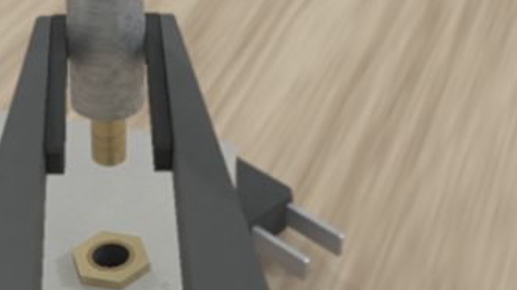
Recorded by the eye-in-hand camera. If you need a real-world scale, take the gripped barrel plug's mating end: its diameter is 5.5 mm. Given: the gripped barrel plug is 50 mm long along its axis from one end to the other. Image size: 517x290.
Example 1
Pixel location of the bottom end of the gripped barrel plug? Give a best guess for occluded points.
(109, 159)

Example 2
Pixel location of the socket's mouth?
(110, 255)

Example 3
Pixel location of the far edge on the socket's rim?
(110, 243)

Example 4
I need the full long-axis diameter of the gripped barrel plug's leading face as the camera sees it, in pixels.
25

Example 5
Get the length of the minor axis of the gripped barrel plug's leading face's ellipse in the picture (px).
14

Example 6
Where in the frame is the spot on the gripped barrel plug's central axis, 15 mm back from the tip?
(107, 78)

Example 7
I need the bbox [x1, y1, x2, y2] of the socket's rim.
[91, 243, 129, 268]

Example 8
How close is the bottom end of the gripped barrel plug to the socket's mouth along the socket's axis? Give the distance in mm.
19 mm

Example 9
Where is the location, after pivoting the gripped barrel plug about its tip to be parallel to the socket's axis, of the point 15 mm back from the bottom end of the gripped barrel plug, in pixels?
(104, 78)

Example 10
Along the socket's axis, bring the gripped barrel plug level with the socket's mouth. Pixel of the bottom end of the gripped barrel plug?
(114, 255)

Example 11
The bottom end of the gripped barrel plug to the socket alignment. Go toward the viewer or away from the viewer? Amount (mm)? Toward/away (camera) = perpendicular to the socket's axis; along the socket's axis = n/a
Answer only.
0 mm

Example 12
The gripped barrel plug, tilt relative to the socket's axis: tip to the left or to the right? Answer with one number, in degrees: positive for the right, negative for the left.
-1

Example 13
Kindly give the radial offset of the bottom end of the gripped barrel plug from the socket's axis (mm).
1
